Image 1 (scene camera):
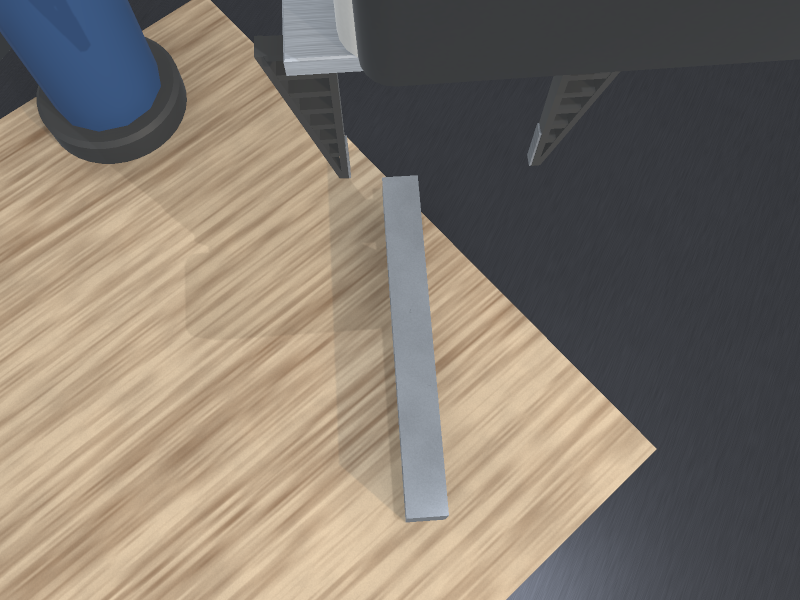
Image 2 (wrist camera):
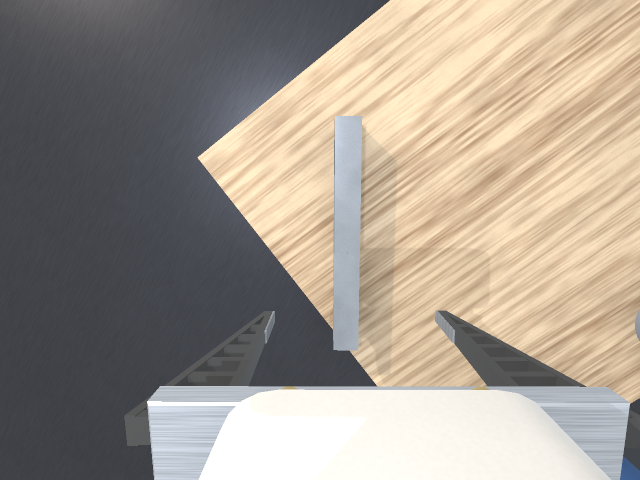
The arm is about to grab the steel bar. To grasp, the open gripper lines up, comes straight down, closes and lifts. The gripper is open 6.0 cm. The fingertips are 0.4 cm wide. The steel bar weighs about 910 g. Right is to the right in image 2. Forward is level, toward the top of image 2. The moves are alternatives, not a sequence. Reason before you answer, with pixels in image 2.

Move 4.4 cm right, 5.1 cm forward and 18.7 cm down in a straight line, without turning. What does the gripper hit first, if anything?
Path of the gripper's tip: (354, 316) to (389, 183)
Height above the table: 18.5 cm to -0.2 cm
After 16.6 cm, a finger hits the steel bar at (348, 196).
Answer: The steel bar

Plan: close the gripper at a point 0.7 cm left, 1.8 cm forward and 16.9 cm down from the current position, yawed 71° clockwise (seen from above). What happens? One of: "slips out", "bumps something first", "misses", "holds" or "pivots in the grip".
Open fingertips: (319, 188) and (342, 255)
Their height above the table: 1.5 cm
Way in: a finger hits the steel bar at (345, 258).
Answer: bumps something first

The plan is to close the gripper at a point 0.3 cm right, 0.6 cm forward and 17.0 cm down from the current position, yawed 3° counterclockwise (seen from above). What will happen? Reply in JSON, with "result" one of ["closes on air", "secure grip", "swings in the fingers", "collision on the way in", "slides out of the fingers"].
Open fingertips: (307, 239) and (377, 234)
Their height above the table: 1.4 cm
Way in: clear.
The fingers overlap it by 1.5 cm from their tips.
Width at the pads: 2.0 cm
Once gripped, the pads press on it head-on.
Weight: about 910 g
Center of mass: (346, 236), 0.1 cm horizontally from the middle of where it's gripped
The pads can hold that.
Answer: {"result": "secure grip"}

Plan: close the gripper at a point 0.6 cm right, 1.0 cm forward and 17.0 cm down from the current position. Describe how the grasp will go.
Open fingertips: (311, 232) and (382, 231)
Their height above the table: 1.5 cm
Way in: clear.
The fingers overlap it by 1.4 cm from their tips.
Width at the pads: 2.0 cm
Once gripped, the pads press on it head-on.
Weight: about 910 g
Center of mass: (346, 236), 0.4 cm horizontally from the middle of where it's gripped
The pads can hold that.
Answer: It's held firmly, and lifts cleanly.

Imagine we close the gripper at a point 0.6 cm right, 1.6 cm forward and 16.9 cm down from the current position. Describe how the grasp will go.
Open fingertips: (311, 225) and (382, 224)
Their height above the table: 1.6 cm
Way in: clear.
The fingers overlap it by 1.3 cm from their tips.
Width at the pads: 2.0 cm
Once gripped, the pads press on it head-on.
Weight: about 910 g
Center of mass: (346, 236), 1.0 cm horizontally from the middle of where it's gripped
The pads can hold that.
Answer: It's held firmly, and lifts cleanly.
